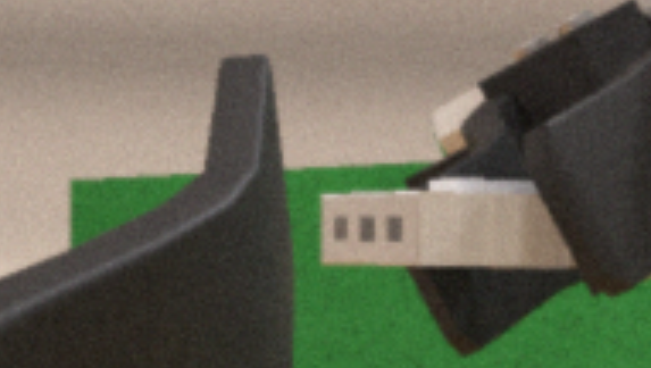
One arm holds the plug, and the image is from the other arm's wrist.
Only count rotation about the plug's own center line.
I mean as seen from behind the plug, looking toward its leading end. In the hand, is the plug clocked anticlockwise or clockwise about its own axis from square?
Anticlockwise
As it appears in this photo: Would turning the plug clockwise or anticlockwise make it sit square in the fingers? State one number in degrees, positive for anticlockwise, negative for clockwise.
20
